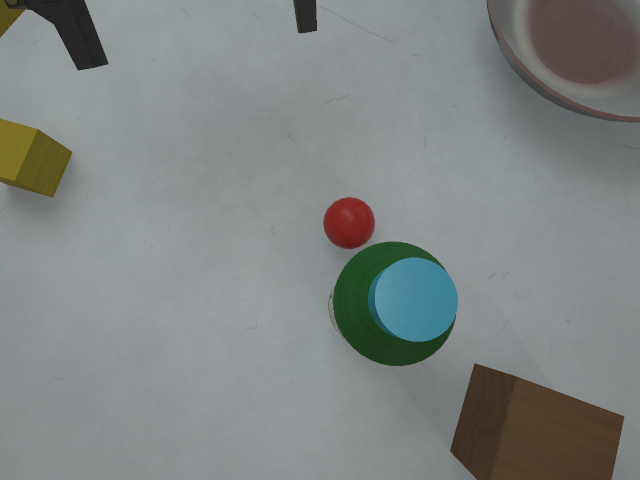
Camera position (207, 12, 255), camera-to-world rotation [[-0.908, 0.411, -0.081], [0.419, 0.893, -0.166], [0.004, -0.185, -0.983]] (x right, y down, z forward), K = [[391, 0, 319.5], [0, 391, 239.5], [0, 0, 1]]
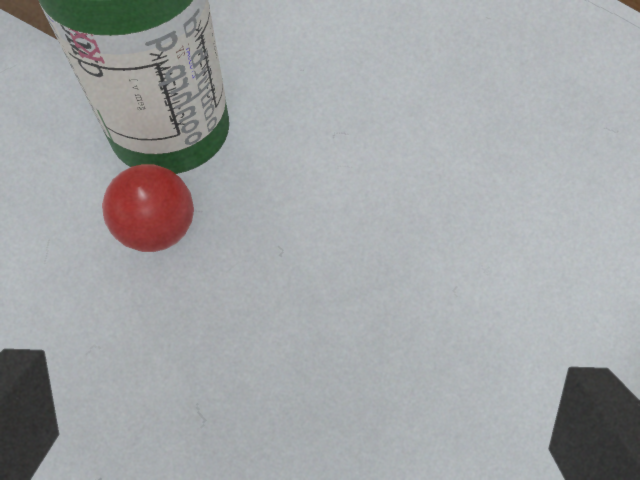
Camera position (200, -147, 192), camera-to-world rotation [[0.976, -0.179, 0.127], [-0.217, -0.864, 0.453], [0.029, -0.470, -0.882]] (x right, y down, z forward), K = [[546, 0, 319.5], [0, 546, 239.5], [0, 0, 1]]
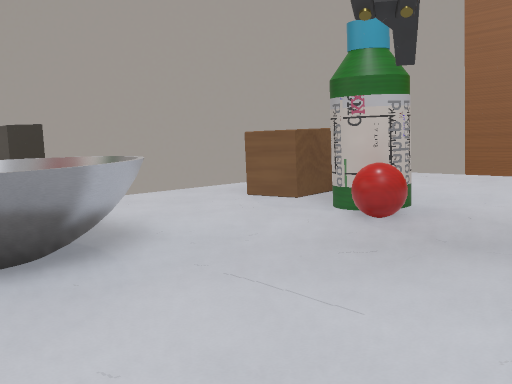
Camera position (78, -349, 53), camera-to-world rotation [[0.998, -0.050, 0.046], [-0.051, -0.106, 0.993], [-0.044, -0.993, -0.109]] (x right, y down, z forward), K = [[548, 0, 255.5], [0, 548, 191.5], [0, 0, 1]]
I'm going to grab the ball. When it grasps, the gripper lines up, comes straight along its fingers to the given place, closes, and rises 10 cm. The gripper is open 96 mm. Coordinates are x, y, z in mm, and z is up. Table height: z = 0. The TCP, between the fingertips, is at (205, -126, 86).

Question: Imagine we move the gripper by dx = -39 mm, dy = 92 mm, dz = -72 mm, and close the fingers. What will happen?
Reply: It's held firmly, and lifts cleanly.

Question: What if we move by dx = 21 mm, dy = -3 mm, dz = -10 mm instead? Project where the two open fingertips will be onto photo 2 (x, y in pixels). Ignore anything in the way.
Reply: (175, 398) and (636, 412)

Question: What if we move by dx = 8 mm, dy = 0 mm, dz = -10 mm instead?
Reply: (110, 396) and (572, 411)
